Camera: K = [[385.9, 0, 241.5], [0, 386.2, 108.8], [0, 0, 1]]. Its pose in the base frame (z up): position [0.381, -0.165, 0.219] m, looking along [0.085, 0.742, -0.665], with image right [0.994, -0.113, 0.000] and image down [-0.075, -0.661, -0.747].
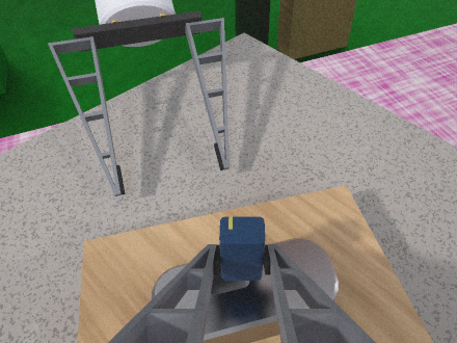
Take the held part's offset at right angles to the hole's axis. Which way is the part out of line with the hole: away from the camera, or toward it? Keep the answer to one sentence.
It is out of line toward the camera.
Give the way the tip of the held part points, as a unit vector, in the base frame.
[-0.01, 0.00, -1.00]
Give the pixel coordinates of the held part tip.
(241, 267)
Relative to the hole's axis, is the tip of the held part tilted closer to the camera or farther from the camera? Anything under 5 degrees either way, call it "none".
none
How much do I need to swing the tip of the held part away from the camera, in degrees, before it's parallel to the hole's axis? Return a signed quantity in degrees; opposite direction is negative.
0
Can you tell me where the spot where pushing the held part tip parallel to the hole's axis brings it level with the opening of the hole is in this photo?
(241, 279)
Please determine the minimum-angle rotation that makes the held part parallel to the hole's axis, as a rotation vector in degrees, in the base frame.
[0, 0, 0]
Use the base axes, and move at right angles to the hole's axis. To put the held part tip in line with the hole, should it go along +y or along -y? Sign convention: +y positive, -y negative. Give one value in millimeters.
+2
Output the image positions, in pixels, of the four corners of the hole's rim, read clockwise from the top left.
(205, 268), (243, 259), (250, 285), (210, 296)
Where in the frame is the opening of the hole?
(227, 276)
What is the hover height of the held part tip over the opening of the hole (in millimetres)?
11
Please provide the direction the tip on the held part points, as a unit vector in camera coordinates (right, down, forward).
[-0.01, 0.75, 0.66]
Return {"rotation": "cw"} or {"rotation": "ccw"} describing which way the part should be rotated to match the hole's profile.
{"rotation": "ccw"}
